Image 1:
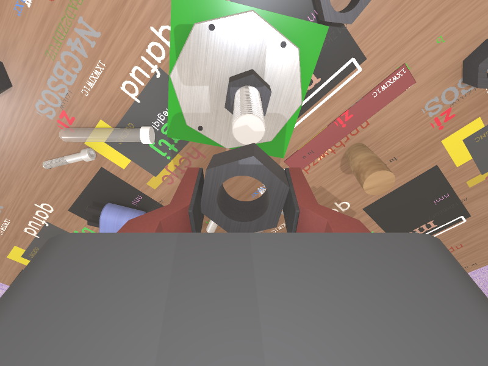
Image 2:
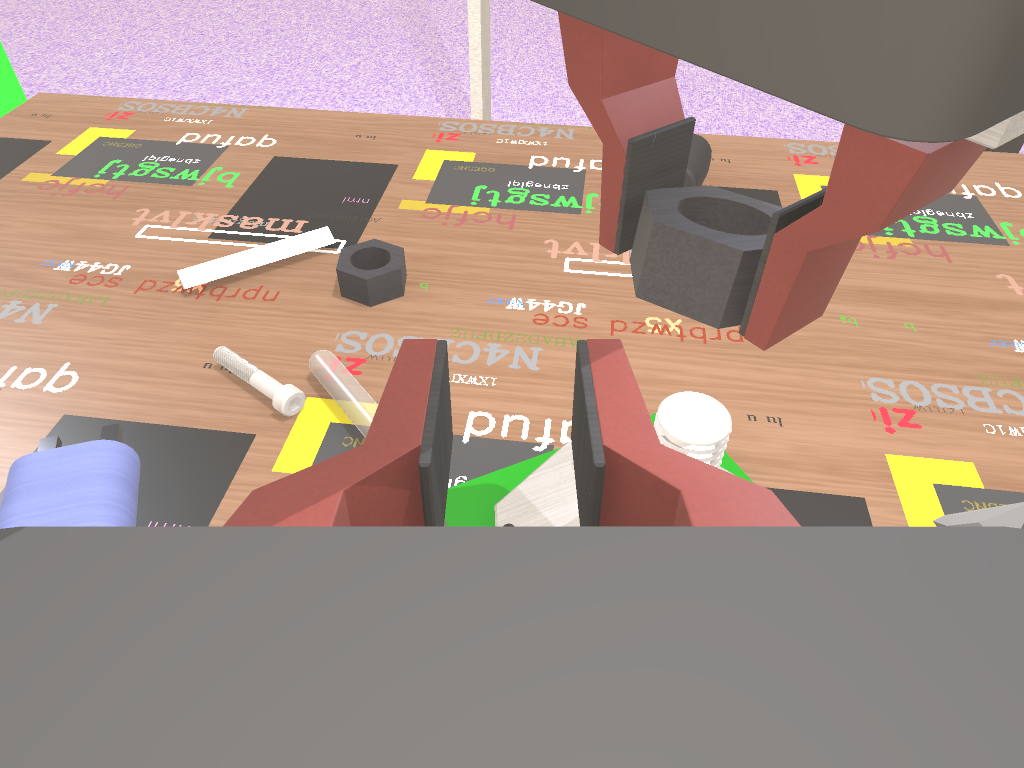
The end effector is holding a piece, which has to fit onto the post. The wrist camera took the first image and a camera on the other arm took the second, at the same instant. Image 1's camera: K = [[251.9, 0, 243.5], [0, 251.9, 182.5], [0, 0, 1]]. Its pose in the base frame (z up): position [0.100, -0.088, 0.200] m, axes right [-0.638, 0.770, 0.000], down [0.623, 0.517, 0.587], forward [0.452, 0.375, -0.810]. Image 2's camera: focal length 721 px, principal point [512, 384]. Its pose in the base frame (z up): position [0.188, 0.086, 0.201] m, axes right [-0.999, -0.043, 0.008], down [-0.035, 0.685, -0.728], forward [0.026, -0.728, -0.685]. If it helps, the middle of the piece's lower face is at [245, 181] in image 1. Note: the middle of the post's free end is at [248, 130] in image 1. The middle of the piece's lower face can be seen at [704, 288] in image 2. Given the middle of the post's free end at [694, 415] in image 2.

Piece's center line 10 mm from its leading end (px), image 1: [243, 191]
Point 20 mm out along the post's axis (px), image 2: [709, 358]
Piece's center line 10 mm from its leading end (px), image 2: [716, 246]
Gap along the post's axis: 41.9 mm
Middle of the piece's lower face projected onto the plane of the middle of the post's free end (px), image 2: [673, 420]
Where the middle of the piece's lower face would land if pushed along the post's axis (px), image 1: [244, 139]
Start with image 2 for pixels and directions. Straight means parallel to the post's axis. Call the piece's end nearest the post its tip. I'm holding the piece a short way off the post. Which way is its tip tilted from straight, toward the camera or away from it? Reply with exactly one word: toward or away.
toward
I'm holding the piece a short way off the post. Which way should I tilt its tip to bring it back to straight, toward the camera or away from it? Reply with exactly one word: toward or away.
away
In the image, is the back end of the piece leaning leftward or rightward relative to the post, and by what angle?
Rightward, 3°
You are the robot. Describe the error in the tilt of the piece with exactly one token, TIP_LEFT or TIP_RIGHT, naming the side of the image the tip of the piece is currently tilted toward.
TIP_LEFT
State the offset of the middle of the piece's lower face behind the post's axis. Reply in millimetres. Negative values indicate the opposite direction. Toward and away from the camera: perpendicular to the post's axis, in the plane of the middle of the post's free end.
-3.6
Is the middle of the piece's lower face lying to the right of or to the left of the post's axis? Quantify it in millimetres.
5.0 mm left
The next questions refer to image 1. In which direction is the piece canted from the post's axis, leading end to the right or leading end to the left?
Right
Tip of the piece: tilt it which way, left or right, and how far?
3° to the left
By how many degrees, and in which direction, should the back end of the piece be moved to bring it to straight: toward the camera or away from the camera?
10°, away from the camera
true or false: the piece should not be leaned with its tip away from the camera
true
